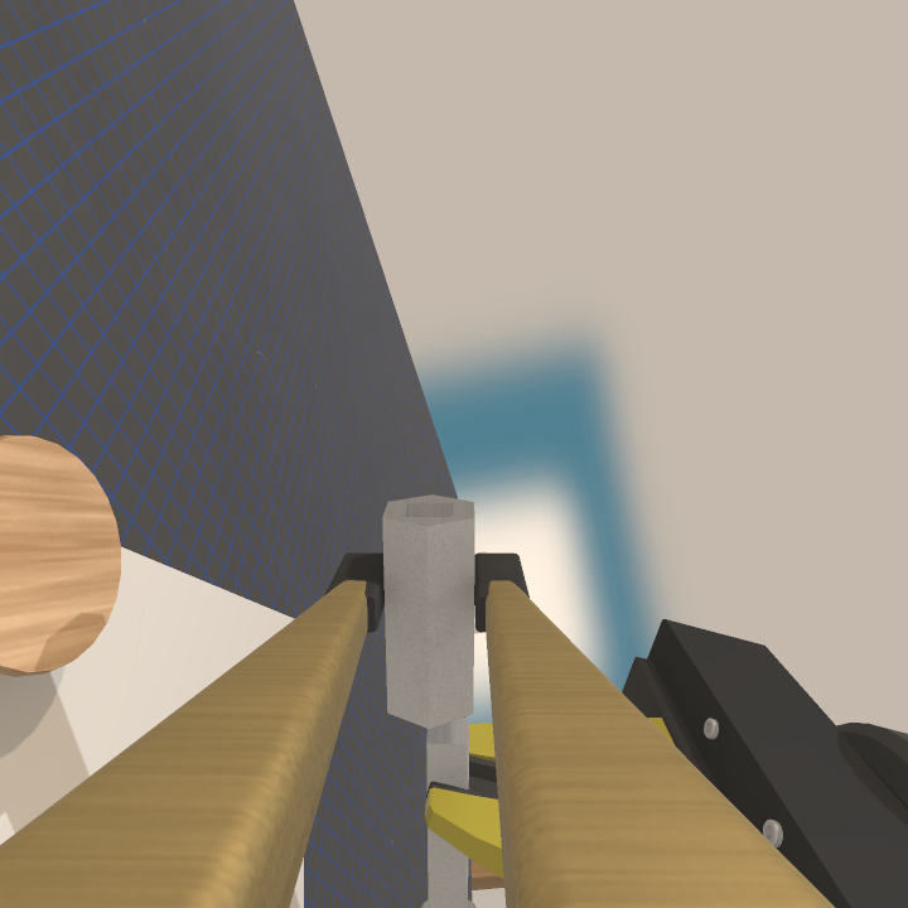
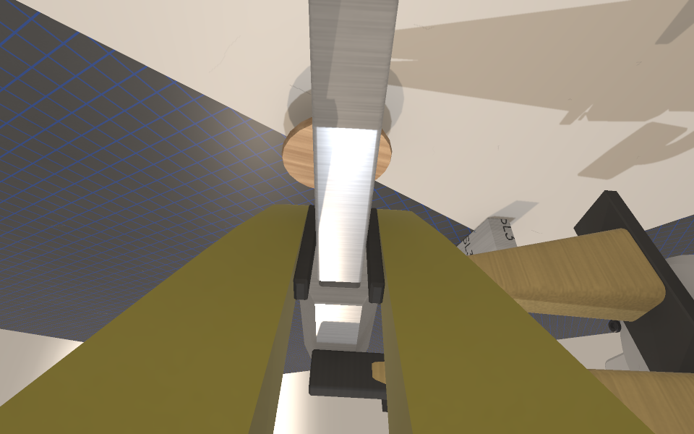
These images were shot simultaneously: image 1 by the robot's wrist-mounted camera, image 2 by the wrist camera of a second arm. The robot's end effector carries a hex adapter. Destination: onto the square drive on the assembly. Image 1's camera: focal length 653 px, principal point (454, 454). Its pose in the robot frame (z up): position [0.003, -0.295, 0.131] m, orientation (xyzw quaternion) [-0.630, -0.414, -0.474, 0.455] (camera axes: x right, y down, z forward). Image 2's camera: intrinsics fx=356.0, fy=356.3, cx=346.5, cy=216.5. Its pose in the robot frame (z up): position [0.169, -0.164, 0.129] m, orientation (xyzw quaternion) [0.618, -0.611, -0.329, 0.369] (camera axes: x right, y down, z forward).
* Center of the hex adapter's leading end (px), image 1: (431, 699)
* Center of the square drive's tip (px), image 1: (448, 730)
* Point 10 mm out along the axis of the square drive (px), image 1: (448, 691)
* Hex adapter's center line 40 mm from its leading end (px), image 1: (430, 532)
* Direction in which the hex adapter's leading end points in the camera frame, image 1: [0.00, 0.97, 0.23]
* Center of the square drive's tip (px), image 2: (340, 263)
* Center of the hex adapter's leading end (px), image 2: (340, 269)
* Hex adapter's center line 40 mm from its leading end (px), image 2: (336, 339)
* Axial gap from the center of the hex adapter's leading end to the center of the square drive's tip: 8.0 mm
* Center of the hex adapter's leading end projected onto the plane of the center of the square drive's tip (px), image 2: (341, 250)
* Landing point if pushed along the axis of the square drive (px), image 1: (431, 730)
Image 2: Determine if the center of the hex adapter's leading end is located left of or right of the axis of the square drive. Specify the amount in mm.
Right, 0.1 mm
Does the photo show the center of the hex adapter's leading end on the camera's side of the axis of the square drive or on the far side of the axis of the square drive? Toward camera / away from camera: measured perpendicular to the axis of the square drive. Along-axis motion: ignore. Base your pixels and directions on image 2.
Far side
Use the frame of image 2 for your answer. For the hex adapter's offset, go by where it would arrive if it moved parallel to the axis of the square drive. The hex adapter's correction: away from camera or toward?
Toward the camera.
